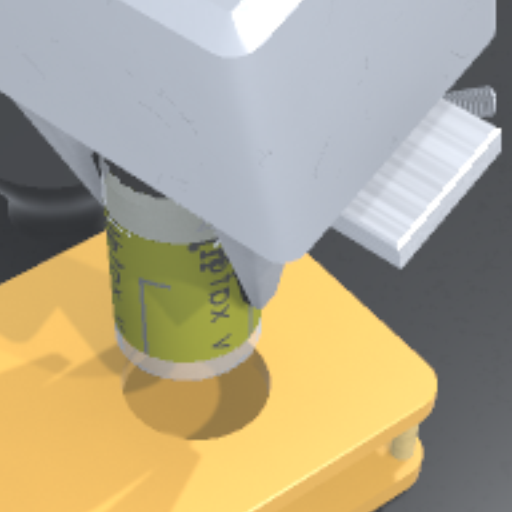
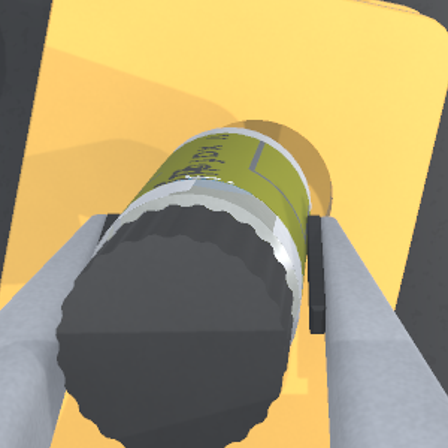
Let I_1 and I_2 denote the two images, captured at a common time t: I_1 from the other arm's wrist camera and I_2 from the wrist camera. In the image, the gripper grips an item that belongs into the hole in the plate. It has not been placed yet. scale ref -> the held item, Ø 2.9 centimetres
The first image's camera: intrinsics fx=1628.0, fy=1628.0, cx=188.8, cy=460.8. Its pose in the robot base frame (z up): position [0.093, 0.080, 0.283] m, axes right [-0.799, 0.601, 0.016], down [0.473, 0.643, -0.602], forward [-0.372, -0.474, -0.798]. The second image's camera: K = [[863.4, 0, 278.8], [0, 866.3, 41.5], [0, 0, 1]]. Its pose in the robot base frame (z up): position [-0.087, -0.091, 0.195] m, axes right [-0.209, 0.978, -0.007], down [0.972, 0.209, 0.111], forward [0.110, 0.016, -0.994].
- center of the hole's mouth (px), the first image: (196, 381)
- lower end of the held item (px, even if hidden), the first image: (188, 333)
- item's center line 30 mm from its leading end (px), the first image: (183, 220)
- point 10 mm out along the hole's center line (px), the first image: (197, 348)
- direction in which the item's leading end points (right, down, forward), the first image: [0.03, 0.64, 0.77]
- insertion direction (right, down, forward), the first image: [-0.02, 0.60, 0.80]
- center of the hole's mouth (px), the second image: (255, 195)
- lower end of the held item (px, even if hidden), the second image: (233, 202)
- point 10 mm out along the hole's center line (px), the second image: (253, 211)
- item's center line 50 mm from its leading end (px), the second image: (184, 316)
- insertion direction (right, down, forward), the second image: [0.01, -0.11, 0.99]
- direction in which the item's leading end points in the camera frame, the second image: [0.07, -0.11, 0.99]
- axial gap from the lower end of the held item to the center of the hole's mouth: 10 mm
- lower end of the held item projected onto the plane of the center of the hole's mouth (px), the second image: (236, 187)
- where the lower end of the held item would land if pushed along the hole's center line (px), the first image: (187, 366)
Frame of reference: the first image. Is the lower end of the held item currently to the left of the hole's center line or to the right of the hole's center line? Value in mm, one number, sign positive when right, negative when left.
-2
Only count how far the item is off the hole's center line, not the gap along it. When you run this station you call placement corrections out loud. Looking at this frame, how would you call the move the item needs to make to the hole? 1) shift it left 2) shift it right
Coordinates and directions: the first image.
2
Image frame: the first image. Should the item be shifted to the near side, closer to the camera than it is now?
Yes
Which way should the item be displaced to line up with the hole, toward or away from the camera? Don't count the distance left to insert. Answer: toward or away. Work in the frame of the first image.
toward
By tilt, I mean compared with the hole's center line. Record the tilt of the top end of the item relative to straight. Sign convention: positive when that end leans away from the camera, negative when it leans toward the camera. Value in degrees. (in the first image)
3°
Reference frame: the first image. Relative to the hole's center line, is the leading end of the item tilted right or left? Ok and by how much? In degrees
right, 3°
